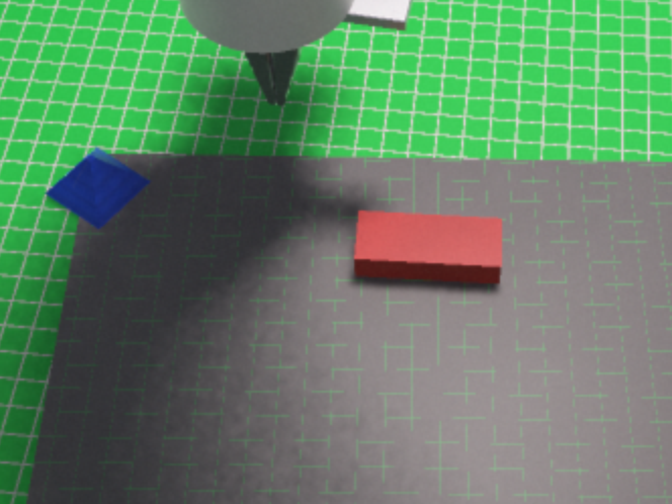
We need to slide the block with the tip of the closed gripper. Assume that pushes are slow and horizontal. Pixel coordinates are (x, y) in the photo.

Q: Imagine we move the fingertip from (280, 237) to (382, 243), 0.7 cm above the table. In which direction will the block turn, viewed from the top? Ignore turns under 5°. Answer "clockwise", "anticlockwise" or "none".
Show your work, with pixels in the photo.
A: In the photo, it goes mostly right.
The center of mass is at (428, 247).
The push's line passes through the center of mass.
Pushing right, through the center of mass, slides it with almost no turn.
Answer: none
